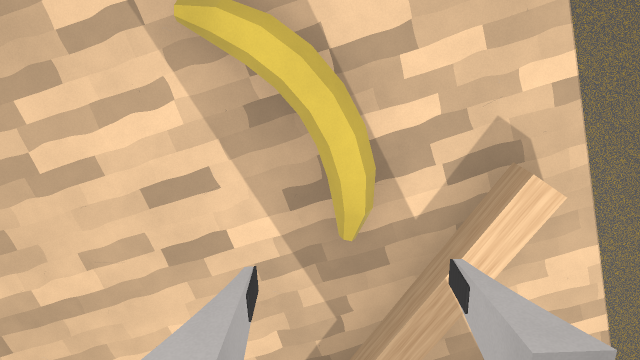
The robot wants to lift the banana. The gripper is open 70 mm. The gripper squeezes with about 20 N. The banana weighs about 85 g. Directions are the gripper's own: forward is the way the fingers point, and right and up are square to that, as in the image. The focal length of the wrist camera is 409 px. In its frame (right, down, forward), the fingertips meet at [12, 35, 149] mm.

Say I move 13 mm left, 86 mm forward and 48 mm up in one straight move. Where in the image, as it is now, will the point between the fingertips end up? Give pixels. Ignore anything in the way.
[314, 108]

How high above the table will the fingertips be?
36 mm

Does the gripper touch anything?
No.
